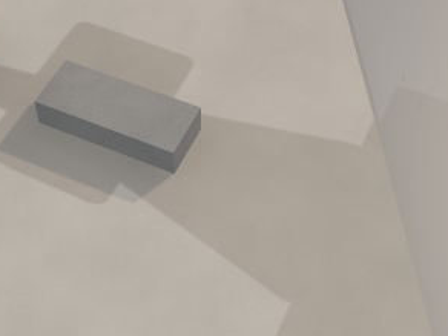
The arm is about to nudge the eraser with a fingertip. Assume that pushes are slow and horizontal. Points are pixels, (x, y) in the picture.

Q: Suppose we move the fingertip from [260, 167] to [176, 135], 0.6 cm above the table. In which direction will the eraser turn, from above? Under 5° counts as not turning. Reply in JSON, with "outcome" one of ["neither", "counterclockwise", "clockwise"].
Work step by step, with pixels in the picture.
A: In the picture, it goes mostly left.
The center of mass is at [118, 115].
The push's line passes through the center of mass.
Pushing left, through the center of mass, slides it with almost no turn.
Answer: {"outcome": "neither"}
